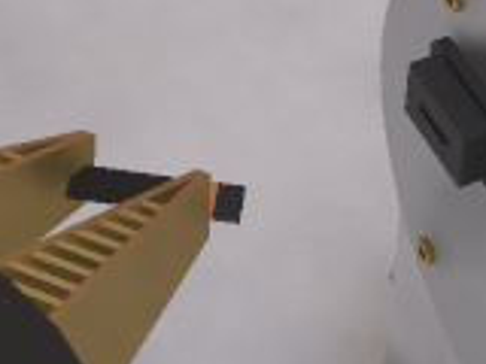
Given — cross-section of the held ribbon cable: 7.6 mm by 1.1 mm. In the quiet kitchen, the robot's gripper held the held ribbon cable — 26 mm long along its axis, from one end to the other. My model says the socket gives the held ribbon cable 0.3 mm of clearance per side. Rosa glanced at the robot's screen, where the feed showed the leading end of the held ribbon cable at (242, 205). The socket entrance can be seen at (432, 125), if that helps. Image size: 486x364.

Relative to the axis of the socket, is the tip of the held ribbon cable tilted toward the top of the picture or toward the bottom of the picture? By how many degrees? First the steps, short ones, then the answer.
Tip at (242, 205)
20 mm back along its center line: (106, 185)
If it were straight, that would be at (115, 249)
The difference has a component of 63.8 px toward the top of the picture
At about 7.07 px/mm, that's 63.8 / 7.07 = 9.0 mm
Its rear end leans asin(9.0 / 20) = 27° that way, so its tip points toward the bottom of the picture
Final answer: 27 degrees down
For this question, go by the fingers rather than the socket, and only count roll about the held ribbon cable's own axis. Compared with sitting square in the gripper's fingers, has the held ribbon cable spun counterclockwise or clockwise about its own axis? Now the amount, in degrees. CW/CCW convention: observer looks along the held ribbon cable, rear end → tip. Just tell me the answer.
17 degrees clockwise
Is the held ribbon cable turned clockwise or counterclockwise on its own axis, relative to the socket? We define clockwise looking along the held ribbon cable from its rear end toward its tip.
Counterclockwise
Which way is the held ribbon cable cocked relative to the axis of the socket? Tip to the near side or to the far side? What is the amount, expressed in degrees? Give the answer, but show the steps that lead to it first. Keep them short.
If it were straight, the held ribbon cable would be seen about 73° from end-on
It's seen about 93° from end-on
Its rear end leans 93 - 73 = 20° to the far side, so its tip points to the near side
Final answer: 20 degrees to the near side
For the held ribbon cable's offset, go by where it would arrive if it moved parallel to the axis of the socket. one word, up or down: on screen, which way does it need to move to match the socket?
up
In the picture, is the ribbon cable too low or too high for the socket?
It's too low in the picture.
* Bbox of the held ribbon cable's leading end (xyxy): [239, 186, 246, 224]
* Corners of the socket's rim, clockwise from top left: (420, 102), (446, 140), (445, 148), (419, 110)
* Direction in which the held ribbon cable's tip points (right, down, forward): [0.99, 0.12, -0.09]
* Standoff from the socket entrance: 31.1 mm
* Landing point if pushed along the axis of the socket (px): (430, 138)
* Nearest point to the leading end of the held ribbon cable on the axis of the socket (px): (243, 191)
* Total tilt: 33 degrees
